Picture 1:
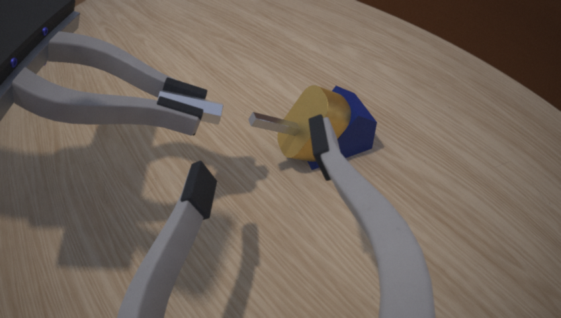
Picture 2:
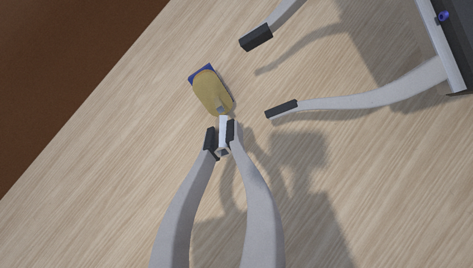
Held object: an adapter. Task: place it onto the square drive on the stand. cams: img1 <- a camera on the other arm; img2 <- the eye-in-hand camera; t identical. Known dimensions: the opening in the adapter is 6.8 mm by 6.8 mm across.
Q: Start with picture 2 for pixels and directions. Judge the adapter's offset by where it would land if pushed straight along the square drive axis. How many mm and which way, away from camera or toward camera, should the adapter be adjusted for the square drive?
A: 3 mm toward the camera.
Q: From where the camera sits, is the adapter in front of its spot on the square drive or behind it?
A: behind
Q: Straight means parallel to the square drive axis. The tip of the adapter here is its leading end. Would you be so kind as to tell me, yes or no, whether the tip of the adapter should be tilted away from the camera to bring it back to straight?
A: Yes
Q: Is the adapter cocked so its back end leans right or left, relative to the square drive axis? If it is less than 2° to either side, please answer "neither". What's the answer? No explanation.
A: left
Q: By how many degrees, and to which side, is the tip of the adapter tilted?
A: 11.9° to the right
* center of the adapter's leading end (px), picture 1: x=220, y=113
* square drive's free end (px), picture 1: x=252, y=118
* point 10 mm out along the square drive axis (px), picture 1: x=237, y=115
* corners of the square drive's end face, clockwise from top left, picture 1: x=253, y=111, x=256, y=118, x=250, y=126, x=248, y=119
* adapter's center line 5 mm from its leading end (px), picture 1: x=212, y=112
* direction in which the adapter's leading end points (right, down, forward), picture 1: [0.93, 0.19, 0.30]
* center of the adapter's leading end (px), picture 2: x=223, y=120
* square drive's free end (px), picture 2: x=220, y=109
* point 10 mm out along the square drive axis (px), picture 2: x=221, y=113
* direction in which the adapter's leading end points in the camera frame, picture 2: [-0.05, -0.70, 0.71]
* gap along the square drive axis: 19 mm
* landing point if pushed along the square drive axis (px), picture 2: x=220, y=112
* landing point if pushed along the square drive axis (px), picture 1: x=249, y=120
